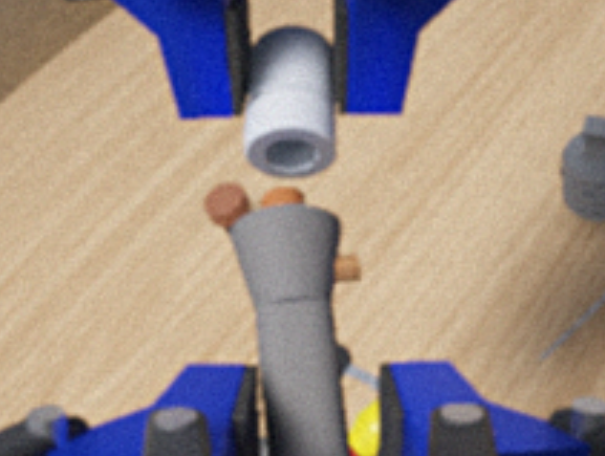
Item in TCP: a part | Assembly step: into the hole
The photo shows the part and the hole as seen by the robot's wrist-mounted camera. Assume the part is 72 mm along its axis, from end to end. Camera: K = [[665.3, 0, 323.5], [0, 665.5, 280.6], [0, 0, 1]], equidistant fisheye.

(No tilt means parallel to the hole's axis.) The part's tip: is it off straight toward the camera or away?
Toward, by 2°.
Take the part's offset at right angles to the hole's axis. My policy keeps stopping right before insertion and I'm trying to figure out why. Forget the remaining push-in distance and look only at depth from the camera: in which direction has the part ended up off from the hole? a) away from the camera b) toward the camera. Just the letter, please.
a
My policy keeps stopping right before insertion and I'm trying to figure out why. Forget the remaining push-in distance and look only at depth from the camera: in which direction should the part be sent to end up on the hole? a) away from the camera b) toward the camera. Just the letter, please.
b
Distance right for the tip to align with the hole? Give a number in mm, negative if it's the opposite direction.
1.2
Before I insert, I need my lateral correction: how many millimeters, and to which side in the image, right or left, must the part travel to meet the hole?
1.2 mm, right
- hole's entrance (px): [290, 155]
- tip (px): [282, 197]
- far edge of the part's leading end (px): [282, 208]
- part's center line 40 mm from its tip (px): [307, 439]
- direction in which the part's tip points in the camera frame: [-0.11, -0.91, 0.39]
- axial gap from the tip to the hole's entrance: 4.1 mm
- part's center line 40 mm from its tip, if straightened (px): [280, 439]
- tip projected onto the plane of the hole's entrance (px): [283, 176]
